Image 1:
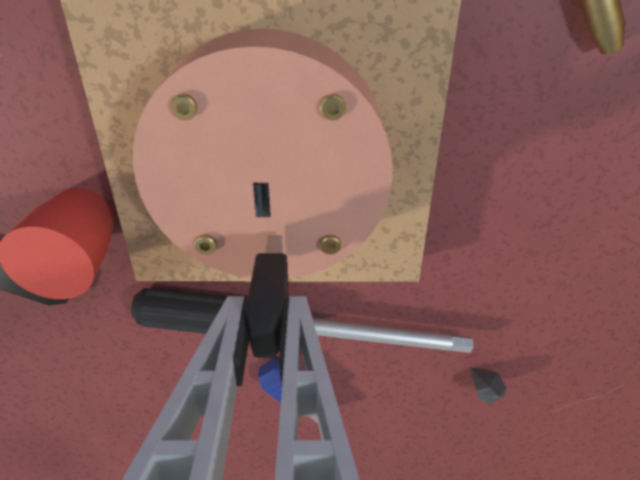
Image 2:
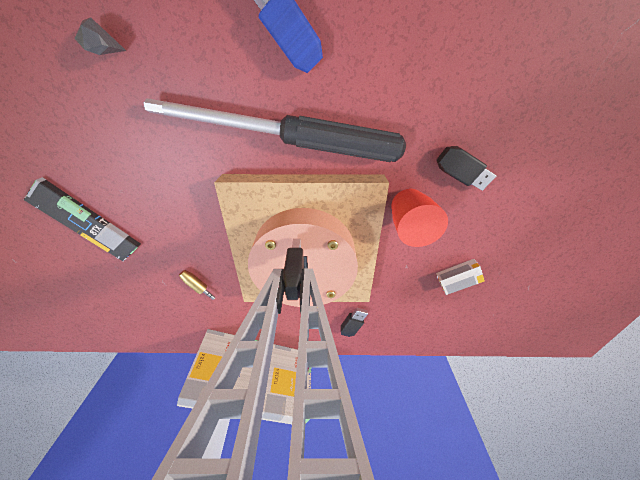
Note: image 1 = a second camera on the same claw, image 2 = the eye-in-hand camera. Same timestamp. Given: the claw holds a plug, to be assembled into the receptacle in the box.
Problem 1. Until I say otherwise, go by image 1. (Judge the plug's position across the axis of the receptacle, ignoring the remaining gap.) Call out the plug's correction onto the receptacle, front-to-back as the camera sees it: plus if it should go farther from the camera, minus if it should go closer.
-15.6 mm
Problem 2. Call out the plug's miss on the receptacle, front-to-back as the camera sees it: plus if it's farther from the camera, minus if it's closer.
+15.6 mm
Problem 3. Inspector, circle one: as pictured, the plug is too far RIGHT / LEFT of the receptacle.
Right
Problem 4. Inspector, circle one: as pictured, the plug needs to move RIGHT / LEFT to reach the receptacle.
Left
